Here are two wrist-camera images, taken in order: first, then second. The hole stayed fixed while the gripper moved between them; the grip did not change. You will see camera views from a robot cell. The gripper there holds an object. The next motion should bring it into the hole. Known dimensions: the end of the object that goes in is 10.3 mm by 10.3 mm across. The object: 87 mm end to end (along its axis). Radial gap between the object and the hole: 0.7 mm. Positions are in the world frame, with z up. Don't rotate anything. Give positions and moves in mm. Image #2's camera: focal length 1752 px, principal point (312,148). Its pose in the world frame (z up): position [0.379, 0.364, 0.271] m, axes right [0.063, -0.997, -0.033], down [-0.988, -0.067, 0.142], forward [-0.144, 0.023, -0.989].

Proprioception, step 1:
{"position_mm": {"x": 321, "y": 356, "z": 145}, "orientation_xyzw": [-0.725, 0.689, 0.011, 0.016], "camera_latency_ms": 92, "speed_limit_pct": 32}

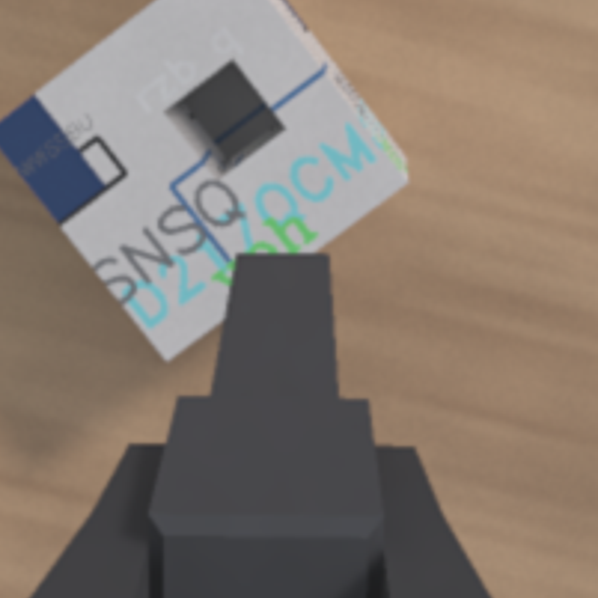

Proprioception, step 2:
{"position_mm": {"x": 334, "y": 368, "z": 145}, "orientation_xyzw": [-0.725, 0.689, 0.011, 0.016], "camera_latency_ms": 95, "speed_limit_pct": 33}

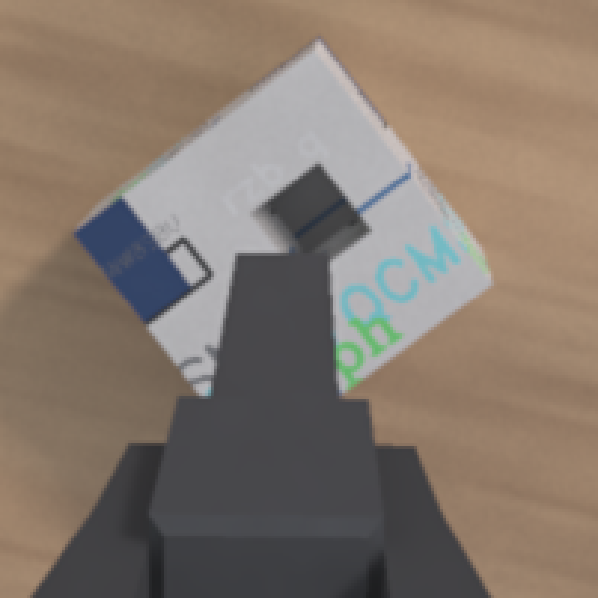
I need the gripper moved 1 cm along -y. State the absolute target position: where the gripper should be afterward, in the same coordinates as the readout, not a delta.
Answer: {"x": 334, "y": 358, "z": 145}

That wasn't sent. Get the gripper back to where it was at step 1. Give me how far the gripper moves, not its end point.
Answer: {"x": -13, "y": -12, "z": 0}

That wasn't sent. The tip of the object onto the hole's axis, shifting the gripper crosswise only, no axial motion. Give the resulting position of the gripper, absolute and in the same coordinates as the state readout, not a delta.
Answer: {"x": 335, "y": 366, "z": 145}
